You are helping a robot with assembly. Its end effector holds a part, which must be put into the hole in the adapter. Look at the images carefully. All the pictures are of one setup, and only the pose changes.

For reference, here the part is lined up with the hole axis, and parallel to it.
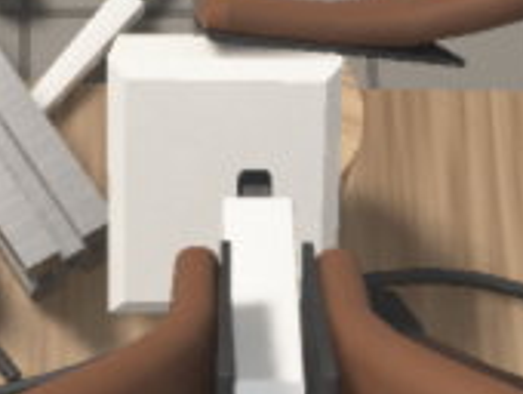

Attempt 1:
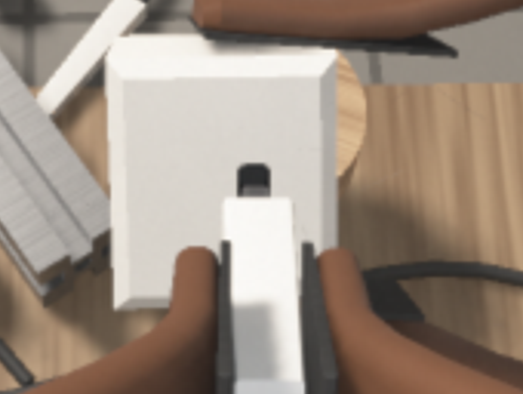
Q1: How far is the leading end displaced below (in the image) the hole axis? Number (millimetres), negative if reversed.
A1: 0
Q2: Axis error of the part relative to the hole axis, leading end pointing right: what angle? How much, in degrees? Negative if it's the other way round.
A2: 0.0
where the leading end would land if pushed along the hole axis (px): (254, 188)
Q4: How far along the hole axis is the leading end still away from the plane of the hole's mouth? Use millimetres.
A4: Can't tell exactly from nearly end-on: about 4 to 25 mm. A side view would settle it.

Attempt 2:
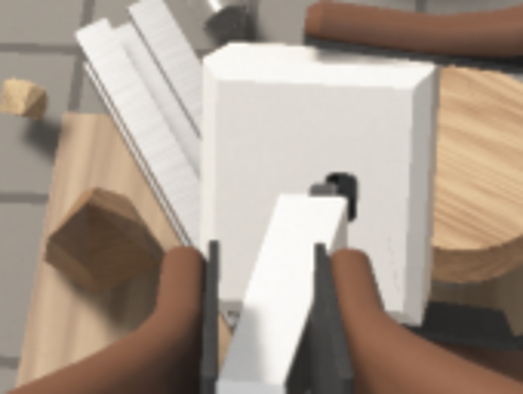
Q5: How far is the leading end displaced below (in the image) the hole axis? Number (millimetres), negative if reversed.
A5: -1
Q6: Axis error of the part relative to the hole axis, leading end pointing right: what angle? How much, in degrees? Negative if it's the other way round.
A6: -2.4
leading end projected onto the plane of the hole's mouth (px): (334, 190)
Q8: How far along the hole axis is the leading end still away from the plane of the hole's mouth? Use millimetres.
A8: Can't tell exactly from nearly end-on: about 3 to 24 mm. A side view would settle it.

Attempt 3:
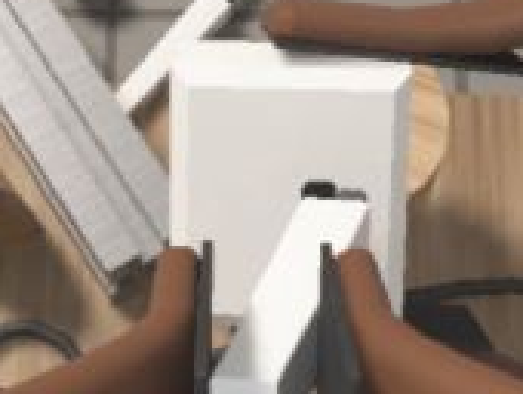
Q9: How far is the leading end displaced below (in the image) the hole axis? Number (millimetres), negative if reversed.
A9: 0
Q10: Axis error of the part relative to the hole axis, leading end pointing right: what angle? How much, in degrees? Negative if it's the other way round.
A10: 8.1
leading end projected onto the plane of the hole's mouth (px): (352, 206)
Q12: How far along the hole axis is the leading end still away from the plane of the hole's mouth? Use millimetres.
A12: Can't tell exactly from nearly end-on: about 0 to 16 mm. A side view would settle it.
